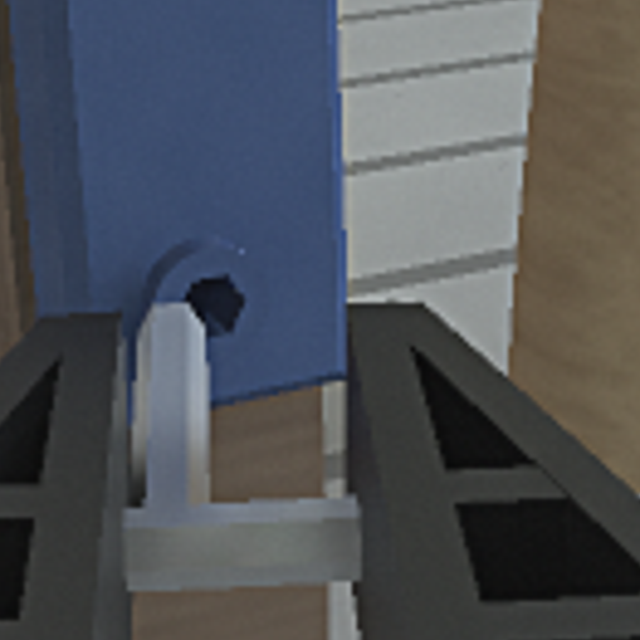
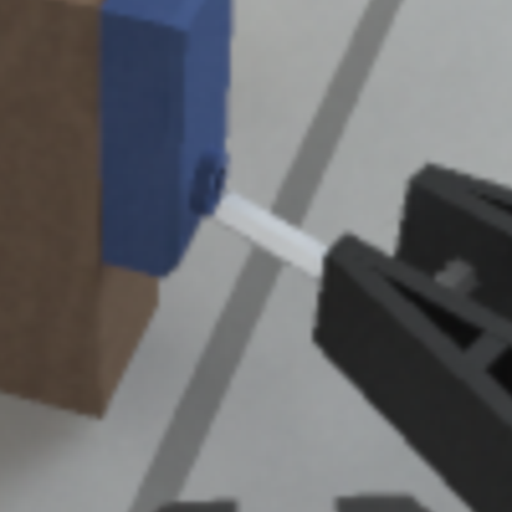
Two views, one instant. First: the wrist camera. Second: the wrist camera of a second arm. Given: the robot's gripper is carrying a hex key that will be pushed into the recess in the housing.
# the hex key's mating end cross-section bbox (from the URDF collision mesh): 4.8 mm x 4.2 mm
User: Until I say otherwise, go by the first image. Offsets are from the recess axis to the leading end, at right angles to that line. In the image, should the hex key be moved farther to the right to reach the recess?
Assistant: Yes
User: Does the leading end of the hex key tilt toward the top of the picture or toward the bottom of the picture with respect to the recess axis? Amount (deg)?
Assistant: Up, 2°
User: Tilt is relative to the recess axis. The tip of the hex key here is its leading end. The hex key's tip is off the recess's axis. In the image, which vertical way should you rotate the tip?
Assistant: Down
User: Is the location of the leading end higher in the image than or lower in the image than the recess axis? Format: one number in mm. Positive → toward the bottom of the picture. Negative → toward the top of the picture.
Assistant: 0.4
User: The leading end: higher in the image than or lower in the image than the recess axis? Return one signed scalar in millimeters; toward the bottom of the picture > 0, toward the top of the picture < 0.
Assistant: 0.4
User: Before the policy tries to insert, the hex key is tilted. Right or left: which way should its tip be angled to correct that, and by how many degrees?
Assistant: Left, 21 degrees
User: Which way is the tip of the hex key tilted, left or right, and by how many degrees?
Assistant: Right, 21 degrees
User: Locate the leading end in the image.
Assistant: (172, 329)
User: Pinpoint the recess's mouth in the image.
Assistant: (211, 307)
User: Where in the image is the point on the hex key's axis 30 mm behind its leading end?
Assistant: (168, 541)
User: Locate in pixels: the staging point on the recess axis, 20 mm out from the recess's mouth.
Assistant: (325, 412)
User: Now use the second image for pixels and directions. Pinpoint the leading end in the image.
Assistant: (223, 206)
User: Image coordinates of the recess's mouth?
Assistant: (218, 183)
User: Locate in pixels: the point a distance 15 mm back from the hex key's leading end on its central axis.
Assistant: (314, 260)
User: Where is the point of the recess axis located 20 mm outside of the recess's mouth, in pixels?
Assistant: (363, 219)
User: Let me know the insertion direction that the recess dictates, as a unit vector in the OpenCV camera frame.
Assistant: [-0.95, -0.26, 0.15]
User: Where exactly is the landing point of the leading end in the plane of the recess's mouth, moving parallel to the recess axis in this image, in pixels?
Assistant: (209, 203)
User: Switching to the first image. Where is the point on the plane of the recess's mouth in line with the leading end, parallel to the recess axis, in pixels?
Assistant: (162, 319)
